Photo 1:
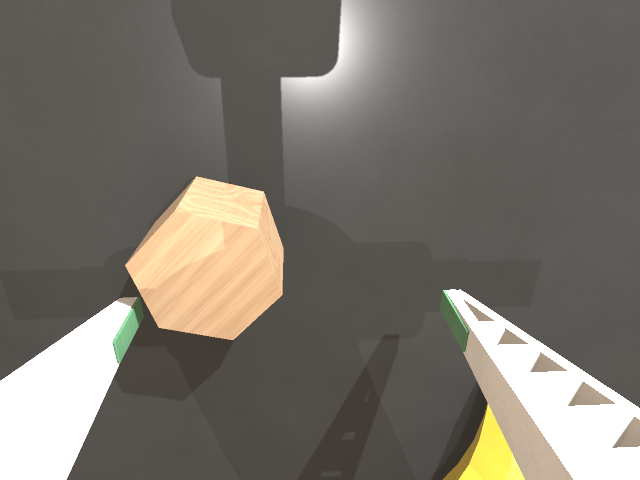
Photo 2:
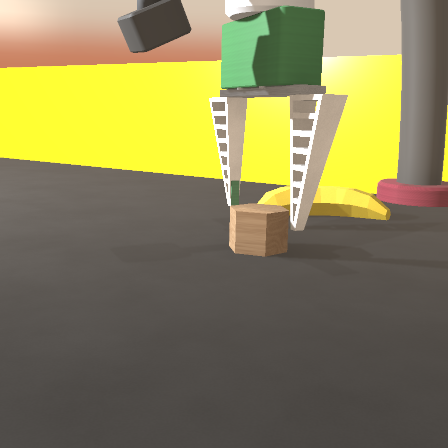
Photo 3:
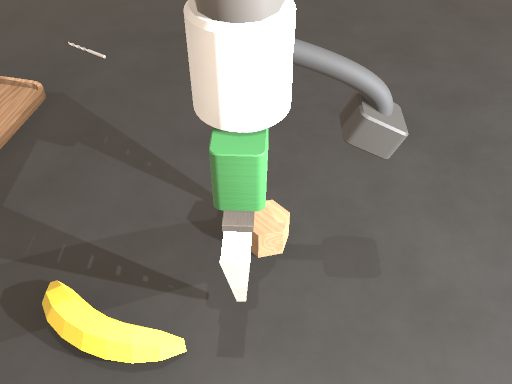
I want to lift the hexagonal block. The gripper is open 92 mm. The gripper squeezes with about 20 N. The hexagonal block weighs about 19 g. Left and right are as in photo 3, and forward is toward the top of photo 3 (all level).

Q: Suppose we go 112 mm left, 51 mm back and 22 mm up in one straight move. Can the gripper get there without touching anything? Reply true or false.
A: true
